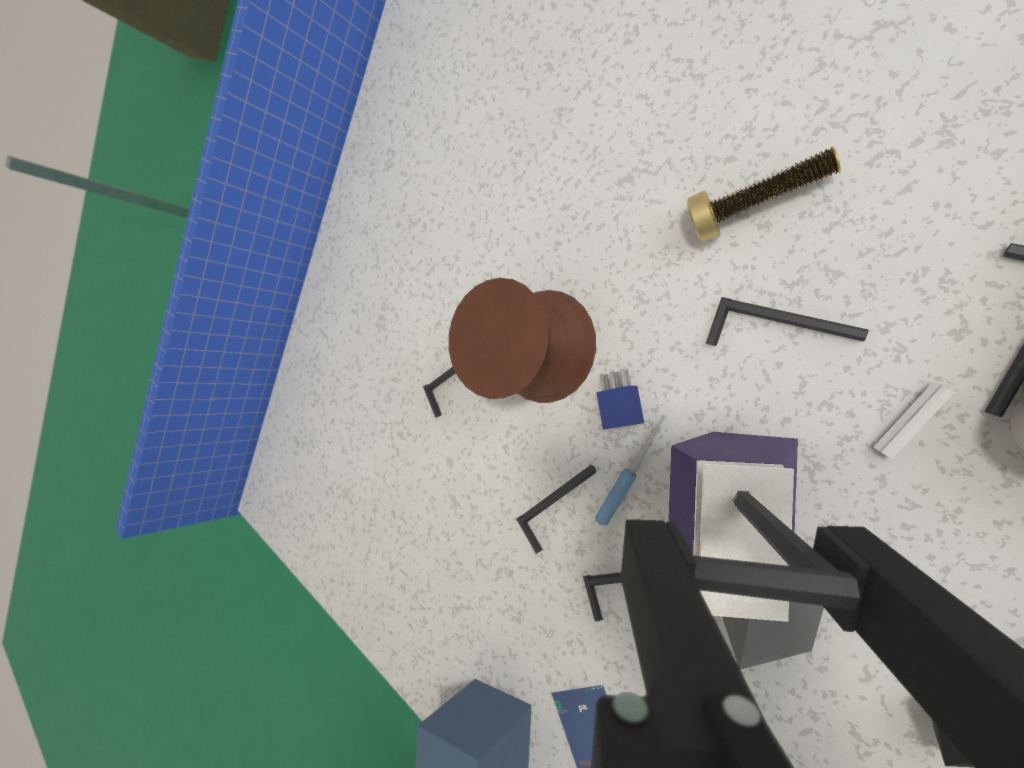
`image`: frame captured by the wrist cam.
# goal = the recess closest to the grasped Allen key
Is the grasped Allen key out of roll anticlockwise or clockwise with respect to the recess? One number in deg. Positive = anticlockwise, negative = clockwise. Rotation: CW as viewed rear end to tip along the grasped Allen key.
0
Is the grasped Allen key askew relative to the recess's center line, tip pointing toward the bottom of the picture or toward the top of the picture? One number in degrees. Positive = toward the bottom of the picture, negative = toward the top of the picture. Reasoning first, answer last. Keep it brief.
Tip at [744, 501]
50 mm back along its center line: [787, 544]
If it were straight, that would be at [813, 547]
The difference has a component of 1.4 px toward the top of the picture
At about 3.79 px/mm, that's 1.4 / 3.79 = 0.4 mm
Its rear end leans asin(0.4 / 50) = 0° that way
Answer: 0
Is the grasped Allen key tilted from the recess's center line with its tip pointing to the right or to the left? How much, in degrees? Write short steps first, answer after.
Tip at [744, 501]
50 mm back along its center line: [787, 544]
If it were straight, that would be at [813, 547]
The difference has a component of 25.2 px to the left
At about 3.98 px/mm, that's 25.2 / 3.98 = 6.3 mm
Its rear end leans asin(6.3 / 50) = 7° that way, so its tip points to the right
Answer: 7° right
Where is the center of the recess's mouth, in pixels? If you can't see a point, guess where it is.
[743, 500]
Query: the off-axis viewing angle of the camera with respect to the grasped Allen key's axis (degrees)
17
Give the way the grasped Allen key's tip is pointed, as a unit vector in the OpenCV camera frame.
[0.22, 0.01, 0.98]
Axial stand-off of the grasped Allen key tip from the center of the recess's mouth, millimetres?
2.3 mm
